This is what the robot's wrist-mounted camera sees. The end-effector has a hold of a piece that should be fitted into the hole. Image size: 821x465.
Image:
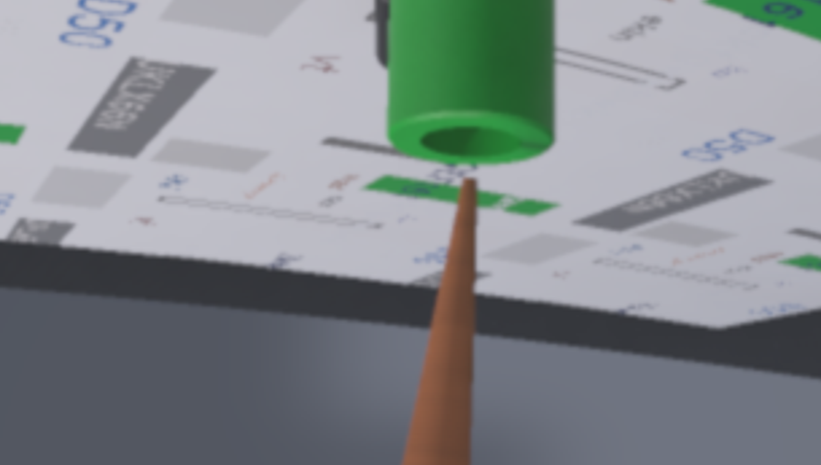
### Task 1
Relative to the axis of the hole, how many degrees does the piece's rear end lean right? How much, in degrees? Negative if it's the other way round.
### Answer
-5.0

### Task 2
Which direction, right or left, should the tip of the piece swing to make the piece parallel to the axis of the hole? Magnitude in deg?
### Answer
5.0° left

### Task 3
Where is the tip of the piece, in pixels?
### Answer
(470, 179)

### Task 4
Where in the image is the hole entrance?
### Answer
(470, 142)

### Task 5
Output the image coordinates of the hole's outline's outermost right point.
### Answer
(521, 143)

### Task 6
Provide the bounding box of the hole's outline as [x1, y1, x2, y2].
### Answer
[420, 126, 521, 157]

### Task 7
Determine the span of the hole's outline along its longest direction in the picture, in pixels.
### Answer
102

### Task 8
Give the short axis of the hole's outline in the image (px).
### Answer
31

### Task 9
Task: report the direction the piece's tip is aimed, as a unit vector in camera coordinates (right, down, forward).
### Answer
[0.13, -0.99, 0.05]

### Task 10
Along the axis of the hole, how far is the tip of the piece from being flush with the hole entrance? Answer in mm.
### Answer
4.1 mm

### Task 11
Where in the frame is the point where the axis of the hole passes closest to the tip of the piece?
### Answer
(470, 182)

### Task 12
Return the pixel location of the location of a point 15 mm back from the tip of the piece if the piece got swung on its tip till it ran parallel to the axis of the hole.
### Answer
(466, 332)

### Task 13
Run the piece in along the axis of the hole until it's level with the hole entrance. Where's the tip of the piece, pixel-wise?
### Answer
(471, 139)
